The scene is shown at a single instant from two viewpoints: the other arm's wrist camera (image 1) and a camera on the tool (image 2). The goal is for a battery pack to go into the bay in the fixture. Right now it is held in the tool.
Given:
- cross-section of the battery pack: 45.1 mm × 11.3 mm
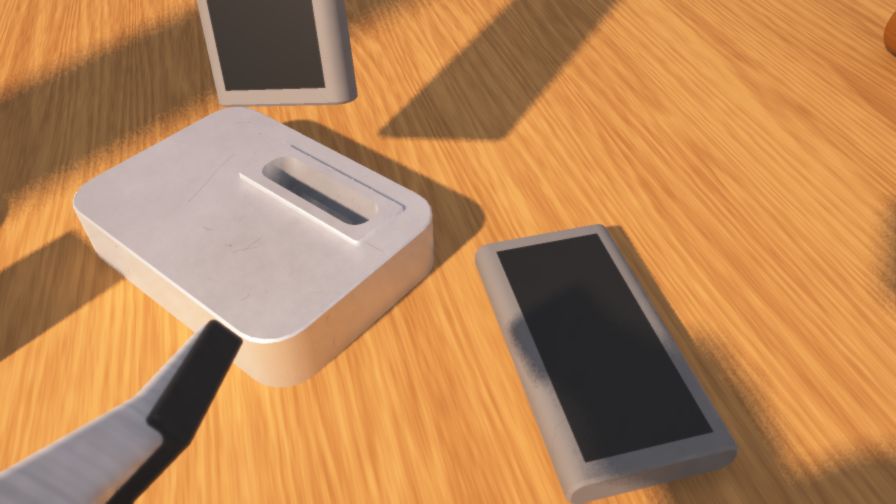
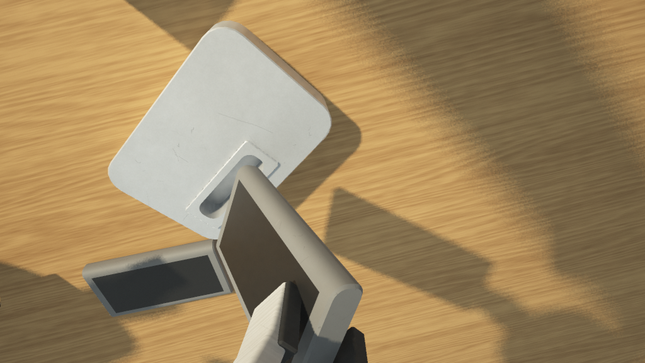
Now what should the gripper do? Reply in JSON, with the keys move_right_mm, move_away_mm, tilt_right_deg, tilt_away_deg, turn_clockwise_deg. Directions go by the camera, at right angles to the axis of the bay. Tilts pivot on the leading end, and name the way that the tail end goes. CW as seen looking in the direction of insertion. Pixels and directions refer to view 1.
{"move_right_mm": 4.1, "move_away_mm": -7.5, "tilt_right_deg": -1, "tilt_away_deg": -22, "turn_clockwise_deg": 20}

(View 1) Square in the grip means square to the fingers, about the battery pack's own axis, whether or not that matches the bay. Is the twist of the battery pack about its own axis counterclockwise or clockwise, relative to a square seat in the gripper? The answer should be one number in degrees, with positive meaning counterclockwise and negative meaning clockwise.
+25
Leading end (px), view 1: (287, 102)
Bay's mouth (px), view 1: (318, 188)
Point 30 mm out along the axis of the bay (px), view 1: (303, 108)
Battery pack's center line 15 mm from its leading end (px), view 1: (278, 50)
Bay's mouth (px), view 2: (230, 188)
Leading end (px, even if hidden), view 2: (237, 209)
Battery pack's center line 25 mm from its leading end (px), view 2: (255, 238)
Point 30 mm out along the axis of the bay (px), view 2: (224, 222)
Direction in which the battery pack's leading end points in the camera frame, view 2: [-0.47, -0.41, 0.78]
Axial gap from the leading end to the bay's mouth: 28.2 mm
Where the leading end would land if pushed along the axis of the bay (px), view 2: (242, 178)
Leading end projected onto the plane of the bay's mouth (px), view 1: (302, 176)

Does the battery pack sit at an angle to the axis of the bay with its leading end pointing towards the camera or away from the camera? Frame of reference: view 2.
Away

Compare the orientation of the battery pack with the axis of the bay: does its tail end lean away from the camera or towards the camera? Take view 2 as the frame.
Towards
